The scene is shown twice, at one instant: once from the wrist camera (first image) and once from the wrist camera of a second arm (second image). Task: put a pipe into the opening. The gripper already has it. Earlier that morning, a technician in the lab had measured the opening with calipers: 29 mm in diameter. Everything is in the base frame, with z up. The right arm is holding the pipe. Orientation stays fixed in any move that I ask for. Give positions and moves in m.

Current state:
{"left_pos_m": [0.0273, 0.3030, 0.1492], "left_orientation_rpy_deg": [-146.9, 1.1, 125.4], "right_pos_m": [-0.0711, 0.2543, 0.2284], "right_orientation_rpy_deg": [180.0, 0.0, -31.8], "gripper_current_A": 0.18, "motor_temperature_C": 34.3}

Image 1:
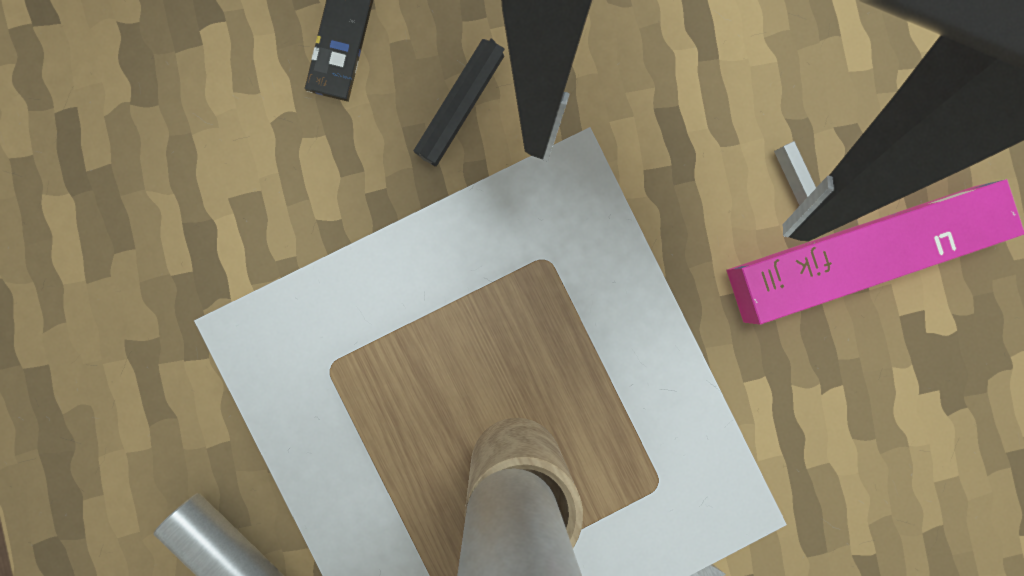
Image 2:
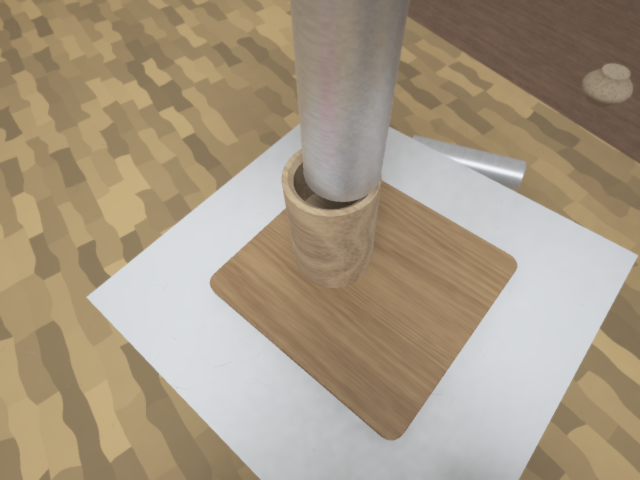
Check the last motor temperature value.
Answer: 34.3 C
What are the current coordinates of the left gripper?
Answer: [0.0273, 0.3030, 0.1492]
